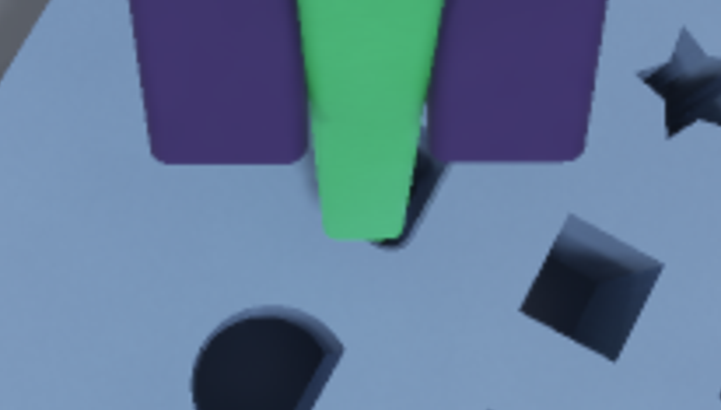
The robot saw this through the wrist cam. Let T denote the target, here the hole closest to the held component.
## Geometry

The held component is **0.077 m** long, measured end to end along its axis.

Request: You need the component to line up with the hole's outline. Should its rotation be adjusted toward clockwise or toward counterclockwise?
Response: It should be adjusted toward clockwise.

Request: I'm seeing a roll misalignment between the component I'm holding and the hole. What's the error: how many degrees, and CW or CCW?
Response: 29° CCW

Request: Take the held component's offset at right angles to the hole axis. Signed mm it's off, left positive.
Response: 2.9 mm

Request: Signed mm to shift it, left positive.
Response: -2.9 mm

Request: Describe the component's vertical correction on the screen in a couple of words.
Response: Move it up

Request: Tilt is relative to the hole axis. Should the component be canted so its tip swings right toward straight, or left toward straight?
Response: Left

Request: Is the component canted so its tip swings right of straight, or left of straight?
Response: Right

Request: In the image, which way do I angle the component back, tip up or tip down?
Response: Tip up
